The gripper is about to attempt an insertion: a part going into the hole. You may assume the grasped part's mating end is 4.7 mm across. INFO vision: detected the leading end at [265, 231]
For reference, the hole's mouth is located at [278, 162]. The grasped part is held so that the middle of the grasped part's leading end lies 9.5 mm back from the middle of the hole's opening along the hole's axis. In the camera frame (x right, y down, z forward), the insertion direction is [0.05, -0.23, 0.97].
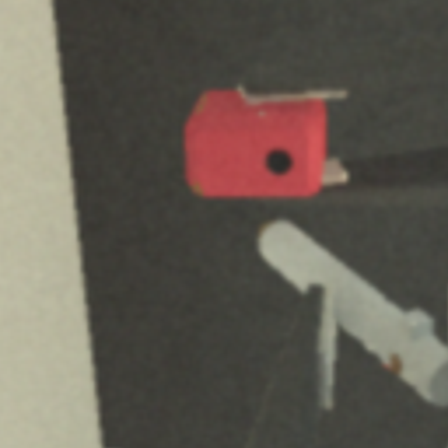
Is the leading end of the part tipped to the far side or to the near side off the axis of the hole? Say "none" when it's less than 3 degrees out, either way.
far side

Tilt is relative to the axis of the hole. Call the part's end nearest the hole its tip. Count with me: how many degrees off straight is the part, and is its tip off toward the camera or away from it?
10 degrees, away from the camera.

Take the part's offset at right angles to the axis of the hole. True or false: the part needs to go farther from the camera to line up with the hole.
False

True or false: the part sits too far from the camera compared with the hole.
True

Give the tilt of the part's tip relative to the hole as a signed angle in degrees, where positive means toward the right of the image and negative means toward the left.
-31°

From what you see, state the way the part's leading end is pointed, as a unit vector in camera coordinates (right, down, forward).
[-0.49, -0.18, 0.85]

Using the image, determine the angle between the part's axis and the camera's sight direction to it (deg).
35

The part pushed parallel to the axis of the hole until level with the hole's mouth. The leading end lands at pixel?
[271, 208]

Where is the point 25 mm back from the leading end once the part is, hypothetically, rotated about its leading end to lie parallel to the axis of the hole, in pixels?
[249, 301]

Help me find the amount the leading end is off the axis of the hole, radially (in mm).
9.7

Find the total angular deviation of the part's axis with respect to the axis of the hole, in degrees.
32
